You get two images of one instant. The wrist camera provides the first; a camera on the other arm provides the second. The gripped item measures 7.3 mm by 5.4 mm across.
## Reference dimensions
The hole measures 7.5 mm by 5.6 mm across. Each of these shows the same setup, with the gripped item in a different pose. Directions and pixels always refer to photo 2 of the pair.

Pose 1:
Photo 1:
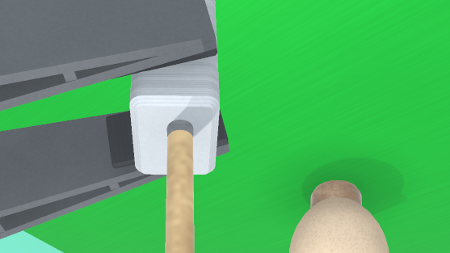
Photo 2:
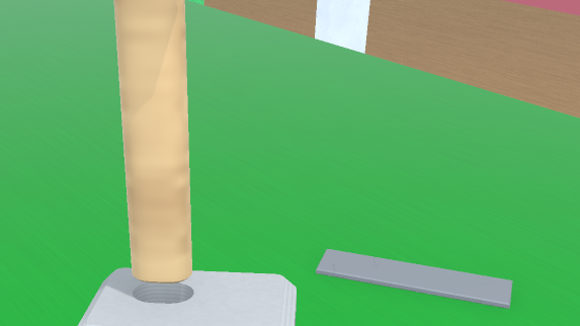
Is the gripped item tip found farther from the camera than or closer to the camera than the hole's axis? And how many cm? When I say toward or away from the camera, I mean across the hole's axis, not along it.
0.00 cm

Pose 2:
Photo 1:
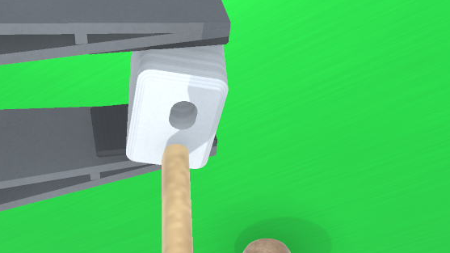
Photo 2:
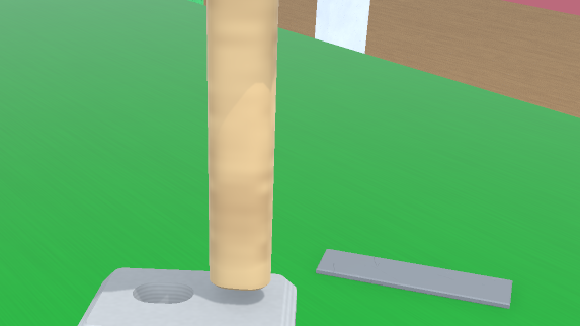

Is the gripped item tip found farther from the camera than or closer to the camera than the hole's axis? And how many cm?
0.14 cm closer

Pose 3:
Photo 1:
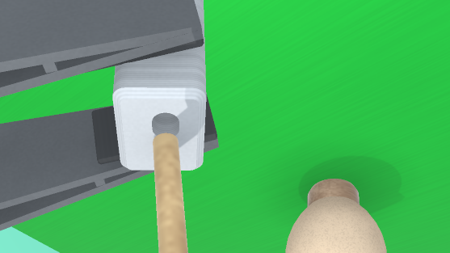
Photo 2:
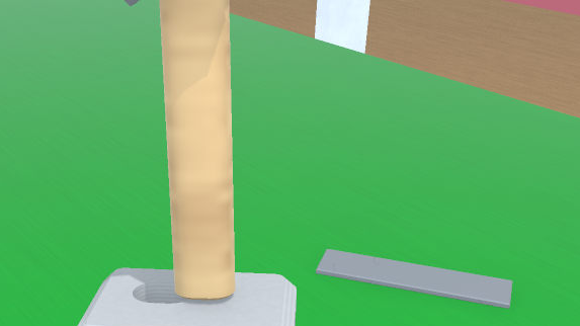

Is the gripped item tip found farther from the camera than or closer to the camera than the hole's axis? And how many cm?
0.10 cm closer

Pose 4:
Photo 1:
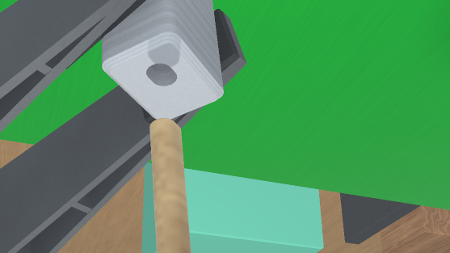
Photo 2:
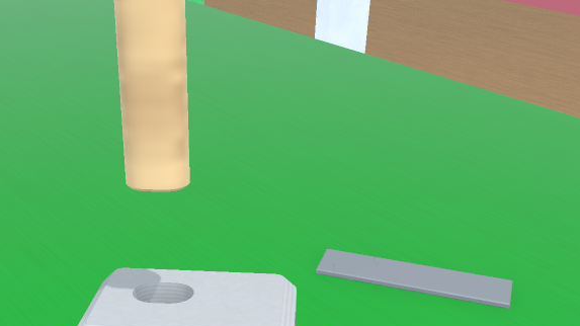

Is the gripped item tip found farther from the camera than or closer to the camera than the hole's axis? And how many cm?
0.00 cm

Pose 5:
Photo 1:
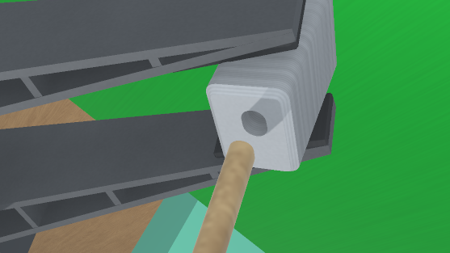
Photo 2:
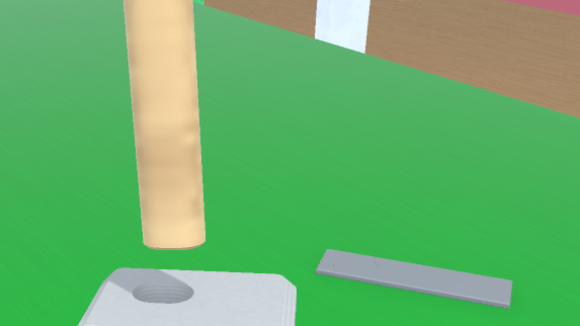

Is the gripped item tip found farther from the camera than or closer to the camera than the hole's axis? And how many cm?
0.11 cm closer

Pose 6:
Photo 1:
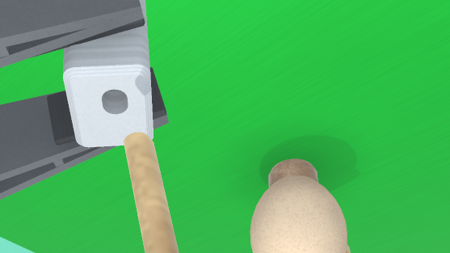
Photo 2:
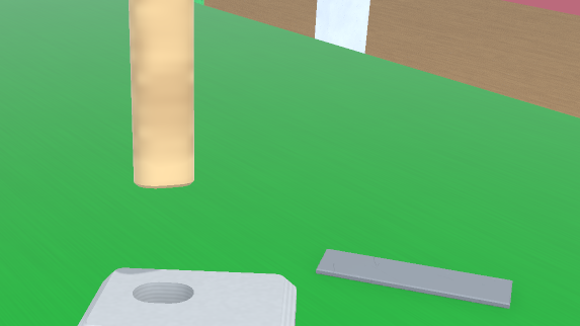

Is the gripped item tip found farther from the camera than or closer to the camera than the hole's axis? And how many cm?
0.47 cm farther
